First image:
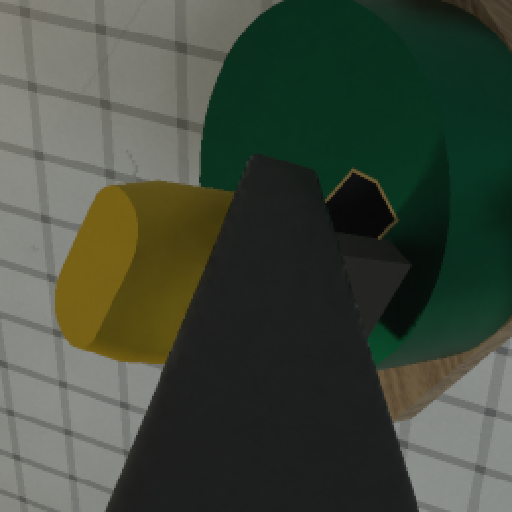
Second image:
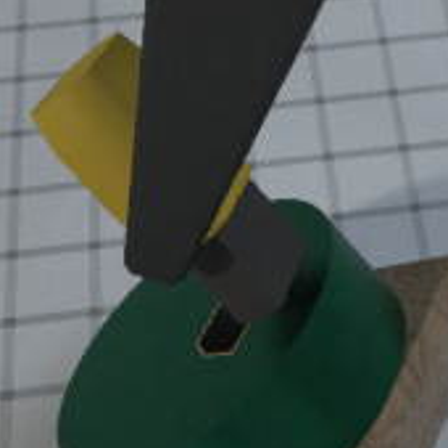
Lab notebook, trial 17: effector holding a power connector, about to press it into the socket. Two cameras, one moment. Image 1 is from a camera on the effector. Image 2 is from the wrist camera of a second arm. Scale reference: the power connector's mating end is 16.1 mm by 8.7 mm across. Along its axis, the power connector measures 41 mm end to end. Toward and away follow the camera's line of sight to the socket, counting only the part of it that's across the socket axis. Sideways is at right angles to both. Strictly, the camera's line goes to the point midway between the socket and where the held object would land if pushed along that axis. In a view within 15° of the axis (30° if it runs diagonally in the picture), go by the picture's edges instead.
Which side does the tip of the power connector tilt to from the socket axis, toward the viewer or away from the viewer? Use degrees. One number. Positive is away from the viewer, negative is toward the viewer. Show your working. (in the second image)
If it were straight, the power connector would be seen about 62° from end-on
It's seen about 73° from end-on
Its back end leans 73 - 62 = 11° away from the viewer, so its tip points toward the viewer
=> -11
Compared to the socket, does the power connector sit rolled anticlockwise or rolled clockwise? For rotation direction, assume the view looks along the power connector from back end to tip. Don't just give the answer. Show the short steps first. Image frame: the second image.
Across its tip, its midline runs from (251, 301) to (296, 274)
Matched to the socket, that would run from (255, 294) to (291, 281)
So it's rolled about 21° anticlockwise
=> anticlockwise
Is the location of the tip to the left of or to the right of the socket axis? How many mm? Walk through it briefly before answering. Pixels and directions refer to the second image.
Tip at (273, 288), socket at (236, 309)
Gap along the axis ≈ 2.7 mm
Pushed straight in, it lands at (285, 300)
Its miss has a component of 40.9 px to the right
Scale that way ≈ 6.97 px/mm
Offset = 40.9 / 6.97 = 5.9 mm
=> 5.9 mm right
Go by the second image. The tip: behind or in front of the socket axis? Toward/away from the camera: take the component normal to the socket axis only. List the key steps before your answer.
The second image: tip at (273, 288), socket at (236, 309)
The first image: tip at (364, 295), socket at (345, 226)
Let g be the gap along the axis, d the offset away from the second image's camera, and s the offset to the right in the second image
s ≈ 5.9 mm
In the second image it looks -1.6 mm out along the axis: 0.89 g + 0.45 d - 0.01 s = -1.6
In the first image it looks 9.1 mm across the axis (down is positive): -1.0 d + 0.05 s = 9.1
Solving: g = 2.7 mm, d = -8.8 mm
=> in front
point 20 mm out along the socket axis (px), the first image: (224, 237)
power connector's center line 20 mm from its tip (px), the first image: (242, 282)
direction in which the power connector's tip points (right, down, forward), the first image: [0.79, 0.11, 0.60]
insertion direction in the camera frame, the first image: [0.81, -0.07, 0.58]
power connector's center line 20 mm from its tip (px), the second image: (179, 185)
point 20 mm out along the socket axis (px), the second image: (147, 218)
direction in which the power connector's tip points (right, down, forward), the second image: [0.61, 0.73, 0.31]
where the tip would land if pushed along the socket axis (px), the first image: (379, 293)
